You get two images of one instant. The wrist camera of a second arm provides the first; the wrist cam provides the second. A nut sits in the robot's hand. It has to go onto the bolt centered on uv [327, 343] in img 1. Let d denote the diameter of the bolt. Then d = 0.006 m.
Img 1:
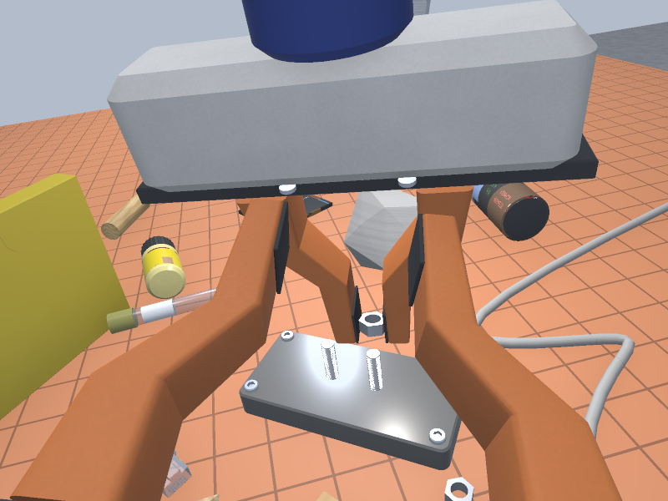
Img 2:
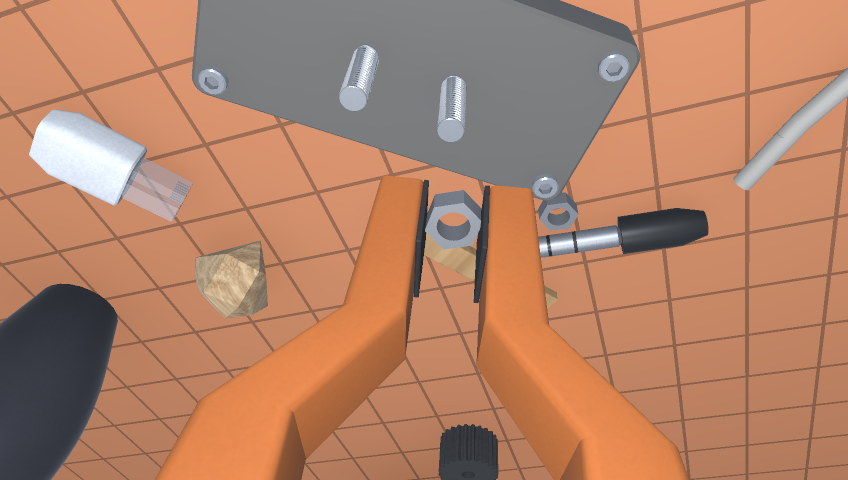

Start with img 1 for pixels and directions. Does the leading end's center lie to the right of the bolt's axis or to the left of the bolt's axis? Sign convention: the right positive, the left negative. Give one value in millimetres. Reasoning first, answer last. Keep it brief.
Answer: Leading end at x=373, y=329, bolt at x=327, y=343
Gap along the axis ≈ 18.8 mm
Pushed straight on, it lands at x=376, y=364
Its miss has a component of 45.8 px to the right
Scale that way ≈ 2.36 px/mm
Offset = 45.8 / 2.36 = 19.4 mm
Answer: 19.4

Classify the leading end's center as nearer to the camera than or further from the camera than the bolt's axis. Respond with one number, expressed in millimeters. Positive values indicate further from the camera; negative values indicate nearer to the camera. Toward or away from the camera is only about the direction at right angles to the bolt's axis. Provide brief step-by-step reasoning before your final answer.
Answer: Img 1: leading end at x=373, y=329, bolt at x=327, y=343
Img 2: leading end at x=453, y=212, bolt at x=352, y=99
Let g be the gap along the axis, d the offset away from img 1's camera, and s the offset to the right in img 1
s ≈ 19.4 mm
In img 1 it looks 2.4 mm out along the axis: 0.75 g + 0.66 d - 0.04 s = 2.4
In img 2 it looks 14.1 mm out along the axis: 0.51 g - 0.76 d - 0.41 s = 14.1
Solving: g = 18.7 mm, d = -16.5 mm
Answer: -16.5

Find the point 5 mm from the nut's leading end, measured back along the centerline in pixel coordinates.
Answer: x=372, y=318

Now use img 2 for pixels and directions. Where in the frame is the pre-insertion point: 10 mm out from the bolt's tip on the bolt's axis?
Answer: x=344, y=124

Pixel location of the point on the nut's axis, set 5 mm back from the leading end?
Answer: x=453, y=226

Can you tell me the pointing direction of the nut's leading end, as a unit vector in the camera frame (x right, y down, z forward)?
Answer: [0.04, -0.56, 0.83]

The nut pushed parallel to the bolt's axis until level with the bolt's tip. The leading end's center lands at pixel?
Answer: x=456, y=158
